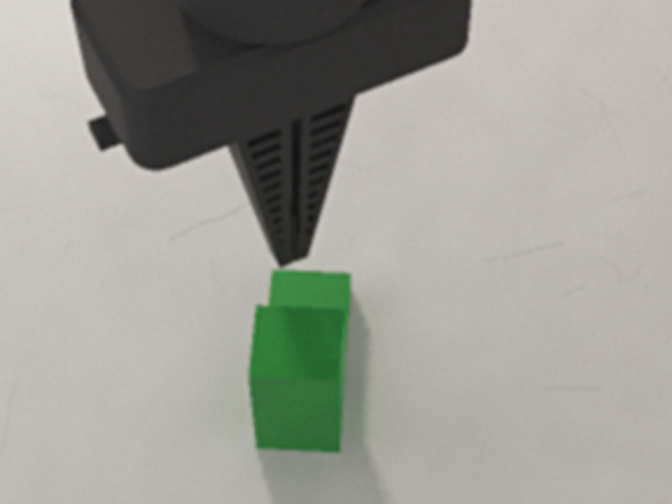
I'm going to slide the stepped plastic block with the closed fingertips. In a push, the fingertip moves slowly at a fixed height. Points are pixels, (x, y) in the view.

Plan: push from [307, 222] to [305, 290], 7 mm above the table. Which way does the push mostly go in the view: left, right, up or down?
down

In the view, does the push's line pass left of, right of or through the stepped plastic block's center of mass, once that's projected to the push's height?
Through it

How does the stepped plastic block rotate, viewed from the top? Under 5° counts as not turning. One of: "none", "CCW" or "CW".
none
